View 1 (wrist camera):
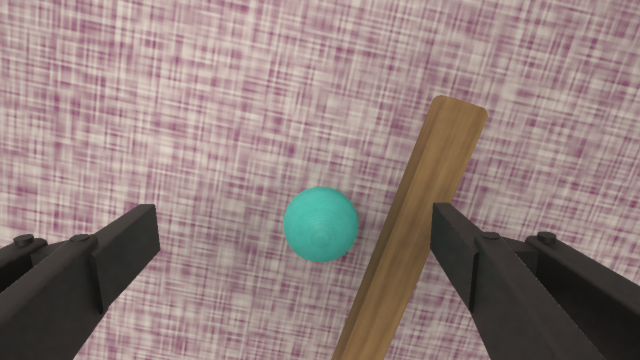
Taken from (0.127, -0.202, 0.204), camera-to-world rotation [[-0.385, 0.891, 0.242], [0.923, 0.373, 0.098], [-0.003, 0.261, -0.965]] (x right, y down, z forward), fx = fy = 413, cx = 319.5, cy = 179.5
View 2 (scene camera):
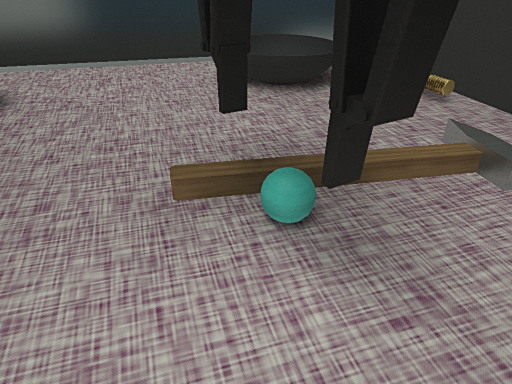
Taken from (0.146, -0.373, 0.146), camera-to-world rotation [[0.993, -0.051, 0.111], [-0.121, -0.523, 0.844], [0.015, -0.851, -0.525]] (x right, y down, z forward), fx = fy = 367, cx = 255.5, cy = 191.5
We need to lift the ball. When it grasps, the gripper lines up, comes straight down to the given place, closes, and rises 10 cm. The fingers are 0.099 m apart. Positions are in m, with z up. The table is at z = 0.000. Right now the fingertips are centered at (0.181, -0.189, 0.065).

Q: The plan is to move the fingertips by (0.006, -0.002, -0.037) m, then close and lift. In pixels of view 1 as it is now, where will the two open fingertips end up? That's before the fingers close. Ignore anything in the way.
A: (181, 207) and (401, 206)

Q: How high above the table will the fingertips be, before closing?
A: 0.028 m

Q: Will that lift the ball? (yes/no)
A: no

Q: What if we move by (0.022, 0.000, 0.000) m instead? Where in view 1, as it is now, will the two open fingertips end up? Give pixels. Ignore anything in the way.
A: (141, 277) and (405, 276)

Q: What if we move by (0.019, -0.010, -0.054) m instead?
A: (168, 213) and (367, 212)

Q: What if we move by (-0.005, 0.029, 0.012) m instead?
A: (230, 257) and (523, 256)
